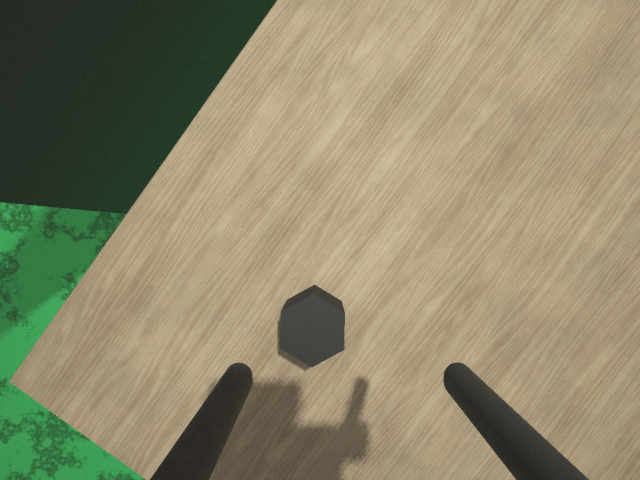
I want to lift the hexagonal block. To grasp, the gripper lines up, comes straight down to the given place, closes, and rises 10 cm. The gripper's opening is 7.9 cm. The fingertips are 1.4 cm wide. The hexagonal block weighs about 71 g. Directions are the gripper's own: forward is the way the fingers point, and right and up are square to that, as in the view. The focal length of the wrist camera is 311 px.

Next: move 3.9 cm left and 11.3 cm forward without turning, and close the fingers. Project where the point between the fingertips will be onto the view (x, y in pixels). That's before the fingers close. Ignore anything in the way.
(286, 310)

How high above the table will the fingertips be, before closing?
2.6 cm

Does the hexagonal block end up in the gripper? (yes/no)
no

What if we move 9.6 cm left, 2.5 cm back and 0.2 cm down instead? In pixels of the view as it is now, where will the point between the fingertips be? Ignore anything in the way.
(72, 418)

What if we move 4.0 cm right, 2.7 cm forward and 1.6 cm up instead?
(422, 320)

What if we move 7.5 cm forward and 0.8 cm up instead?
(338, 311)

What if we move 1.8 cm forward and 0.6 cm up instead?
(344, 346)

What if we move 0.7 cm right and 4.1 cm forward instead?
(354, 342)
